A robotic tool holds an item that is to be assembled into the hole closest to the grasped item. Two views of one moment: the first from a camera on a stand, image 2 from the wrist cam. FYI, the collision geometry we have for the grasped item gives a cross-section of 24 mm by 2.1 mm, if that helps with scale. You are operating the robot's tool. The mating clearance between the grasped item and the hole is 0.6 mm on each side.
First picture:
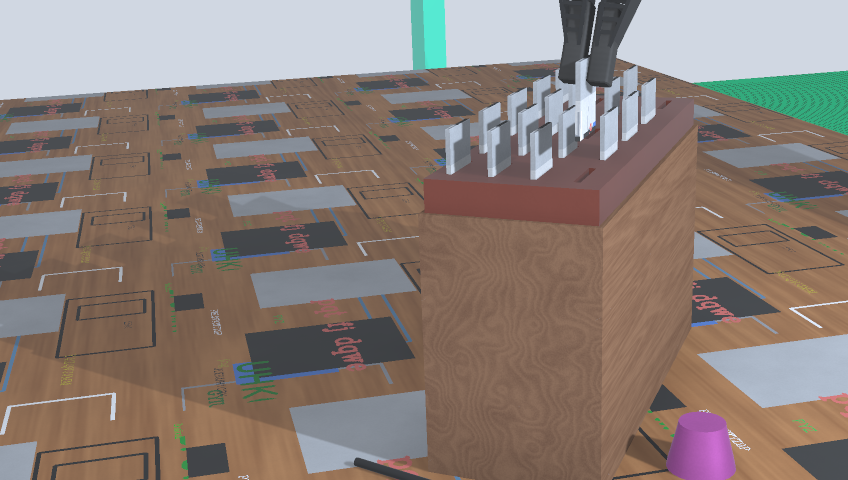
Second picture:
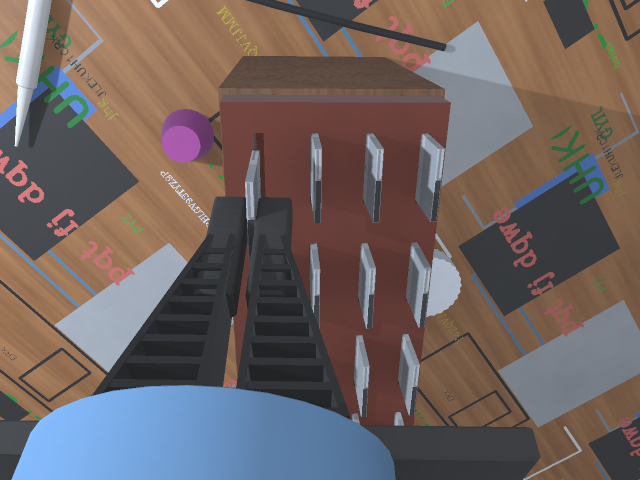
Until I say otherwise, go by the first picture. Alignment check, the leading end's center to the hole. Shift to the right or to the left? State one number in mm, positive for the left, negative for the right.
0.2

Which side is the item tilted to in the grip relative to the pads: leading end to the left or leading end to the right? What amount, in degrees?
3° right

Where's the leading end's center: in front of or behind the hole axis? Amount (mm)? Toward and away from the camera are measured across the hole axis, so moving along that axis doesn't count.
0.5 mm behind

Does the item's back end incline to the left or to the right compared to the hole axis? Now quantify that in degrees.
0°
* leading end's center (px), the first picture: (585, 135)
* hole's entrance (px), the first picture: (584, 175)
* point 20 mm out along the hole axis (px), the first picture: (585, 127)
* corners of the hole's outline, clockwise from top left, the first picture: (572, 182), (588, 167), (596, 168), (580, 182)
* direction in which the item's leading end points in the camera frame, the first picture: [0.03, 0.96, 0.29]
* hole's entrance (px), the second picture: (259, 169)
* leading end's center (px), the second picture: (257, 186)
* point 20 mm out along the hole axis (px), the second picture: (257, 188)
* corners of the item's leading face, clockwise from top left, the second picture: (252, 148), (259, 148), (262, 222), (255, 222)
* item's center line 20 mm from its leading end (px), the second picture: (253, 210)
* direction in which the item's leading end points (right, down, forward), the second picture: [-0.06, -0.41, 0.91]
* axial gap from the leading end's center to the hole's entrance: 16.6 mm
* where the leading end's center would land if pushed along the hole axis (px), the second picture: (259, 171)
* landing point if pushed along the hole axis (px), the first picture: (585, 174)

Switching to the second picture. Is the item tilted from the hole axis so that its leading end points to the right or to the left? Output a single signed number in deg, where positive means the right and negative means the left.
0

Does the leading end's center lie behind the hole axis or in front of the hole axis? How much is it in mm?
0.5 mm behind
